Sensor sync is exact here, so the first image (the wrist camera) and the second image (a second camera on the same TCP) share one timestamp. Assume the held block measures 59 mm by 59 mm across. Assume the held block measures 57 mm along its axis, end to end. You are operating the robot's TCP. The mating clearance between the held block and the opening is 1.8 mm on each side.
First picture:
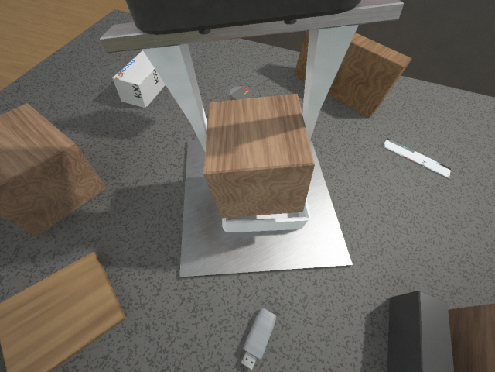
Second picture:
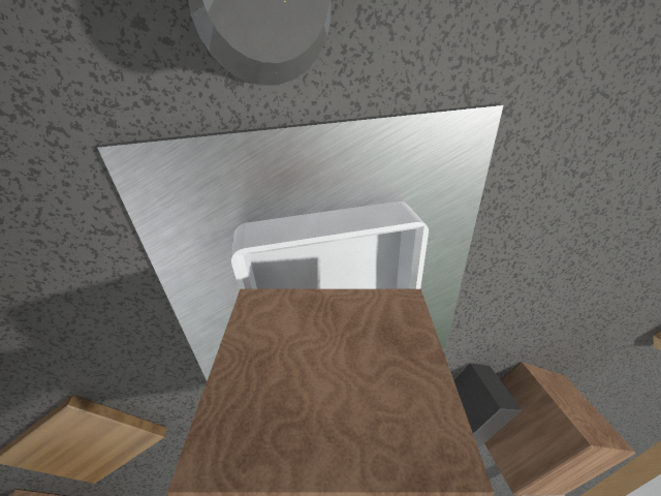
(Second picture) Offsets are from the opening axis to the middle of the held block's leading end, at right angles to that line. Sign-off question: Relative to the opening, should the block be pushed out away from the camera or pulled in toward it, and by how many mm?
In toward the camera, 5.2 mm
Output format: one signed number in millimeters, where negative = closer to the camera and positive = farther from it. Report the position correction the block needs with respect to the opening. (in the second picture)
-5.2
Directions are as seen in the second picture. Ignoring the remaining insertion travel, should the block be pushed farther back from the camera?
No.
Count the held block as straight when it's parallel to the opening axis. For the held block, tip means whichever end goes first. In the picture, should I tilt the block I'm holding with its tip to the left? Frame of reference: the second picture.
Yes
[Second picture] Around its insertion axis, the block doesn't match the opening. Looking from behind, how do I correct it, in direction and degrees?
Counter-clockwise by 3.1°
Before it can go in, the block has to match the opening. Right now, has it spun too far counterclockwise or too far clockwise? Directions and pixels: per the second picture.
clockwise
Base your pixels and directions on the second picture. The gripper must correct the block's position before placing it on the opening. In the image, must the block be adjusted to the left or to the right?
To the right
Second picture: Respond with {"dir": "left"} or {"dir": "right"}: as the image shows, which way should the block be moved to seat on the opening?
{"dir": "right"}
